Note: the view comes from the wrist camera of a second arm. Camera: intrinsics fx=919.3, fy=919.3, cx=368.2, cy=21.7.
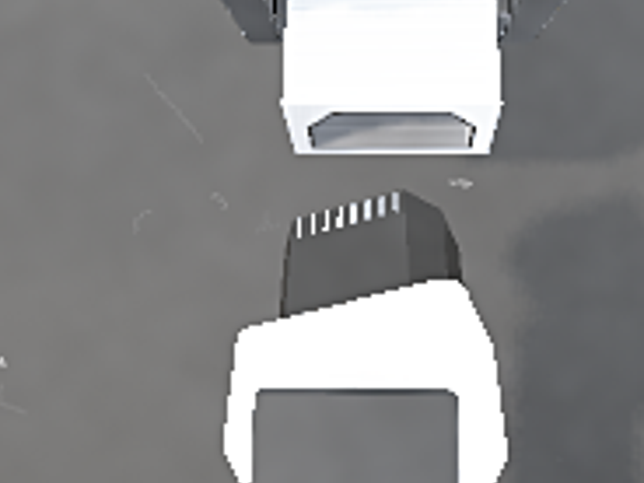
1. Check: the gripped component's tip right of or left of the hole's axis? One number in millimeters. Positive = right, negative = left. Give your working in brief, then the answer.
Leading end at (365, 236), hole at (391, 131)
Gap along the axis ≈ 16.8 mm
Pushed straight in, it lands at (365, 126)
Its miss has a component of 25.9 px left
Scale that way ≈ 6.53 px/mm
Offset = 25.9 / 6.53 = 4.0 mm
Answer: -4.0
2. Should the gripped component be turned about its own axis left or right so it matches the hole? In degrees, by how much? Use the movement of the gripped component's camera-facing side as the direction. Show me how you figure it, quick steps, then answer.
Across its leading end, its midline runs from (288, 256) to (443, 214)
Matched to the hole, that would run from (282, 238) to (447, 234)
So it's rolled about 19° left
Answer: 19° right
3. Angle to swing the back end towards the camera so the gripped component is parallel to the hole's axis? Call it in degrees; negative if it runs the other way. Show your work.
If it were straight, the gripped component would be seen about 76° from end-on
It's seen about 47° from end-on
Its back end leans 76 - 47 = 29° towards the camera, so its leading end points away from the camera
Answer: -29
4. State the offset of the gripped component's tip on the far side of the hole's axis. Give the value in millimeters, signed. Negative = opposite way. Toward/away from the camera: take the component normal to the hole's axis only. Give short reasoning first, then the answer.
Leading end at (365, 236), hole at (391, 131)
Gap along the axis ≈ 16.8 mm
Pushed straight in, it lands at (365, 126)
Its miss has a component of 4.8 px towards the camera
Scale that way ≈ 2.27 px/mm
Offset = 4.8 / 2.27 = 2.1 mm
Answer: -2.1
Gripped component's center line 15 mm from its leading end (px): (365, 322)
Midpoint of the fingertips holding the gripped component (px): (361, 376)
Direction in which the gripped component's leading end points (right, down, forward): [-0.01, -0.56, 0.83]
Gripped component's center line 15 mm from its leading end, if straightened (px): (364, 345)
